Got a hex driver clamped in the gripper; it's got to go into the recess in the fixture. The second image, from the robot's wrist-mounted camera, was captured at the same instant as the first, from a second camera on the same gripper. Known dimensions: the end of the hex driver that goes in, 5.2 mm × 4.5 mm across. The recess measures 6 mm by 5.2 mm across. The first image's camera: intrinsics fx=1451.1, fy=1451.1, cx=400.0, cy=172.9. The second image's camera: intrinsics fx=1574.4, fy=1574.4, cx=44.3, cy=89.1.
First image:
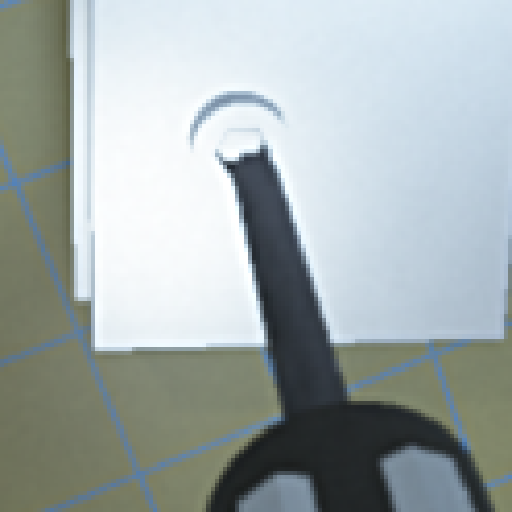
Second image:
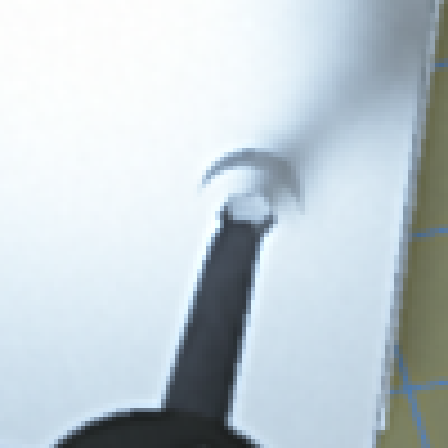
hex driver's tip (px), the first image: (254, 170)
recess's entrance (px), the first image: (243, 153)
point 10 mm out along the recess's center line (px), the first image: (252, 181)
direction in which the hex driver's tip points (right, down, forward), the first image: [-0.19, -0.37, 0.91]
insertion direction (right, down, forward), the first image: [-0.19, -0.30, 0.94]
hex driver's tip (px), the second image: (236, 239)
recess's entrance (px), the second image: (246, 218)
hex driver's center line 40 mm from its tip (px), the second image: (198, 399)
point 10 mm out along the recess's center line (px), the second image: (239, 255)
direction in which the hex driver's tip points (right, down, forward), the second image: [0.19, -0.21, 0.96]
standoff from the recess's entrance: 6.1 mm
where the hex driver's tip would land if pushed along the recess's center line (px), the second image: (240, 217)
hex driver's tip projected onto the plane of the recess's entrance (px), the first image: (248, 153)

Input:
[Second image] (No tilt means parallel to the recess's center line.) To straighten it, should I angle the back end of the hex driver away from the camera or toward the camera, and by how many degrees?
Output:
Away from the camera, 4 degrees

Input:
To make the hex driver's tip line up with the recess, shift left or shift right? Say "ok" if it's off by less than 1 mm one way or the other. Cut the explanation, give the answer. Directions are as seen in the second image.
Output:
ok

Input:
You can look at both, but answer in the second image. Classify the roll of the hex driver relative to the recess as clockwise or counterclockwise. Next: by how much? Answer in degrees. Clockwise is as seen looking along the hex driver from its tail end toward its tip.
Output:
counterclockwise, 3°

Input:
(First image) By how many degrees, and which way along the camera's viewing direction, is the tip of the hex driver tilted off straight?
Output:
4° toward the camera

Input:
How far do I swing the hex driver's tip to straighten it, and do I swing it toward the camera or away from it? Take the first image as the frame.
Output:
4°, away from the camera

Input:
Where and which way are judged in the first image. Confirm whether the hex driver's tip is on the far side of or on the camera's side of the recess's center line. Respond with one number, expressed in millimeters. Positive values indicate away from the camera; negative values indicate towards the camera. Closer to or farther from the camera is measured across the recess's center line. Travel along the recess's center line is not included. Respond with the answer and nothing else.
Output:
0.2
